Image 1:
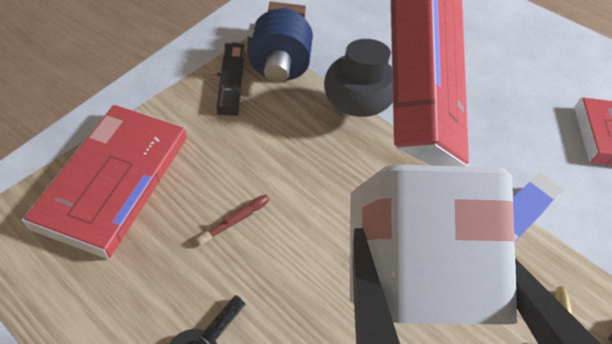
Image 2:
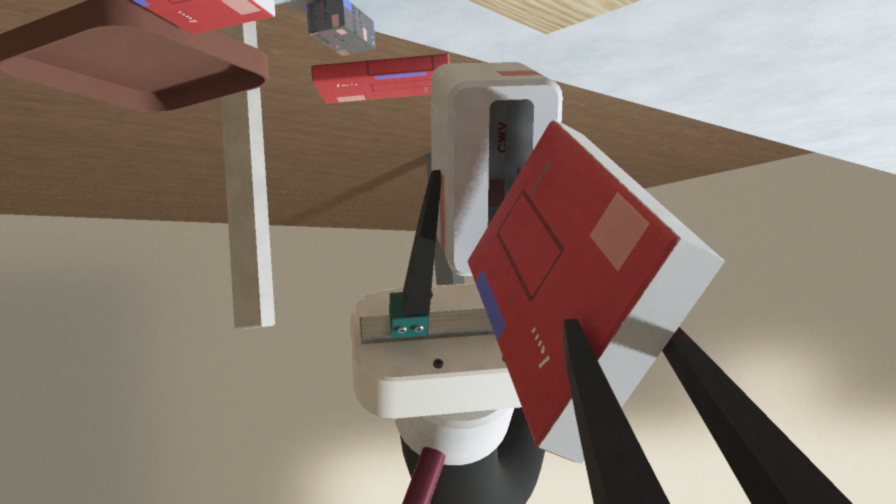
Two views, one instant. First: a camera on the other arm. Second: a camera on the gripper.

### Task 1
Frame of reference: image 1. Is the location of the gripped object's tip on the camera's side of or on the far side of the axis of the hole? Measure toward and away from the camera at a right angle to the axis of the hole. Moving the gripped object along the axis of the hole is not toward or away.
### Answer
camera's side
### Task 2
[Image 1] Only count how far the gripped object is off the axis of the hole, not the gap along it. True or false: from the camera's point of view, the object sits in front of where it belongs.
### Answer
True
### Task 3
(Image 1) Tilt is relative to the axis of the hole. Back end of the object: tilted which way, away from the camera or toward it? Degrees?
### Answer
Toward the camera, 2.3°
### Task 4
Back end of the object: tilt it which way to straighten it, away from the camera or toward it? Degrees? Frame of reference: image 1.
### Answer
Away from the camera, 2.3°
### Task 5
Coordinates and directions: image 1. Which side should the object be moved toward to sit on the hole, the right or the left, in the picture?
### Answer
left
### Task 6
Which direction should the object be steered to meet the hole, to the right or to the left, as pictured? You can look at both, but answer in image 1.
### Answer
It should be steered to the left.
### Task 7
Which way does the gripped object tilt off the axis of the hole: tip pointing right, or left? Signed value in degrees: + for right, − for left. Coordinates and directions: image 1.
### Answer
+1.0
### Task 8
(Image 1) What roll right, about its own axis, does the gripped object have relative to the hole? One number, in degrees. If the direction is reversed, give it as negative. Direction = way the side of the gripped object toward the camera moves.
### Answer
-29.1
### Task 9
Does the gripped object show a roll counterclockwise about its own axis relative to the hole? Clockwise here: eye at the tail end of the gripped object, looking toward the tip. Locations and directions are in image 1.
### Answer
no
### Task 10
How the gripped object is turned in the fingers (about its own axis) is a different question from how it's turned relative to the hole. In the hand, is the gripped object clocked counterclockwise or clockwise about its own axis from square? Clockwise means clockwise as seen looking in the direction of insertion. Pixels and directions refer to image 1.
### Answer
clockwise
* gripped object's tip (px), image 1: [436, 158]
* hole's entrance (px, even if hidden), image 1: [424, 180]
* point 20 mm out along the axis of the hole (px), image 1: [423, 127]
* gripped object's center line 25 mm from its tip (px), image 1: [433, 90]
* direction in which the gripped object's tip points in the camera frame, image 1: [0.01, 0.99, -0.11]
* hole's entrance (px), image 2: [509, 185]
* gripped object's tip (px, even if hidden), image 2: [523, 200]
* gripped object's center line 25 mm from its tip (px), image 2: [539, 225]
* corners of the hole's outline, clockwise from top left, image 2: [489, 100], [534, 98], [528, 263], [487, 266]
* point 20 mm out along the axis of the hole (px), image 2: [523, 201]
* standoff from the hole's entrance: 7.7 mm
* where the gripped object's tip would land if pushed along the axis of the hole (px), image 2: [518, 194]
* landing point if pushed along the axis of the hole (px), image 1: [436, 179]
